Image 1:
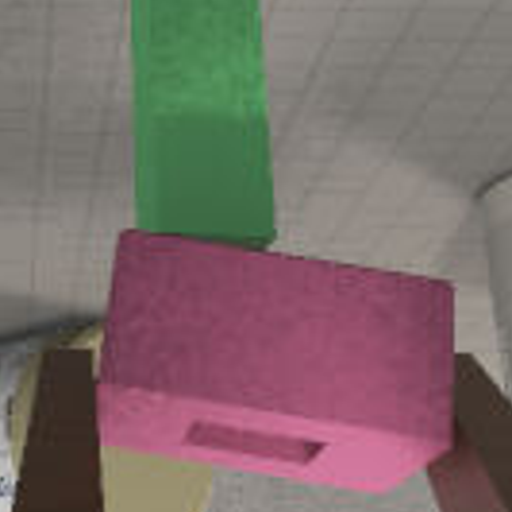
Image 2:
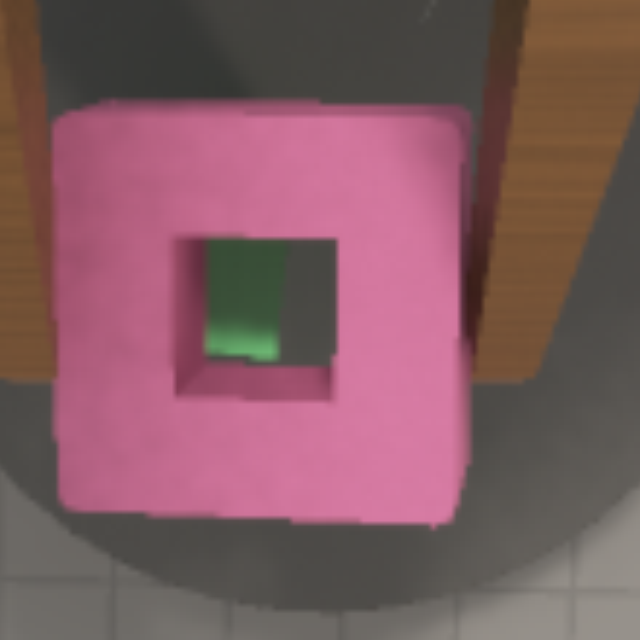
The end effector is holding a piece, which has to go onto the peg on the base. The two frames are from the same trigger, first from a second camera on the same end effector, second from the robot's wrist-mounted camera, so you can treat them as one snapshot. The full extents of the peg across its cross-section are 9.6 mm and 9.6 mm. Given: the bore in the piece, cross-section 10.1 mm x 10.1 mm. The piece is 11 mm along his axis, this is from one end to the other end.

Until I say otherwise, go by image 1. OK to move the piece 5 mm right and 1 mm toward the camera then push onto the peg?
No. That move goes the wrong way. Swing the piece's tail end 9° right, pivoting on its leading end. Twist it 6° clockwise, as seen from its tail end. Move the piece 5 mm left and 1 mm toward the camera. Then slide it straight on.
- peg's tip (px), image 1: (204, 251)
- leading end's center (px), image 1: (264, 296)
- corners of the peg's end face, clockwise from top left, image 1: (157, 232), (276, 237), (248, 269), (137, 264)
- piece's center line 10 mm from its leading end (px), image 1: (253, 426)
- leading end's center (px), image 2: (281, 291)
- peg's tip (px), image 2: (211, 281)
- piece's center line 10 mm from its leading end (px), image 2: (257, 315)
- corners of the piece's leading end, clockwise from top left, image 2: (95, 99), (473, 105), (466, 482), (98, 468)
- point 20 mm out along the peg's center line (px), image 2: (203, 336)
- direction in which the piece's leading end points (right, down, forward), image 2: [0.14, -0.15, 0.98]
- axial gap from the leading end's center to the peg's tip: 4 mm
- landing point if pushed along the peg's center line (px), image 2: (281, 282)
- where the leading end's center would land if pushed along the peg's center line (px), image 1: (261, 252)
